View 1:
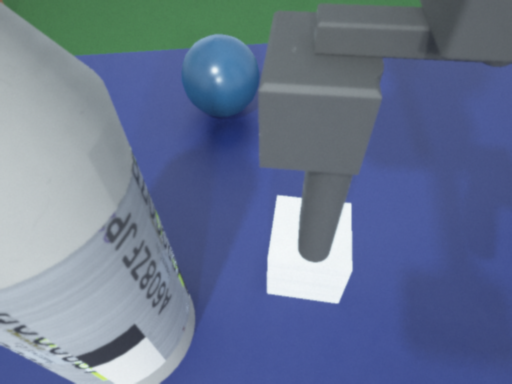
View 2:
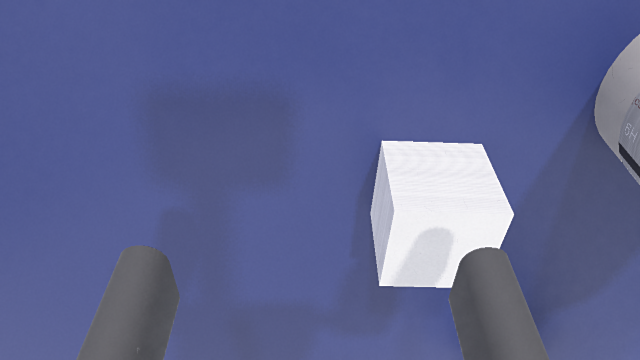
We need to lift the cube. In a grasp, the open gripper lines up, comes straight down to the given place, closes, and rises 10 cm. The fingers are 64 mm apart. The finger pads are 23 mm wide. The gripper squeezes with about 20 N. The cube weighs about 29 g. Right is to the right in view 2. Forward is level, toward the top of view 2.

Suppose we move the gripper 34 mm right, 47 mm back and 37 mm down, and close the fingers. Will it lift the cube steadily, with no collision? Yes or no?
No
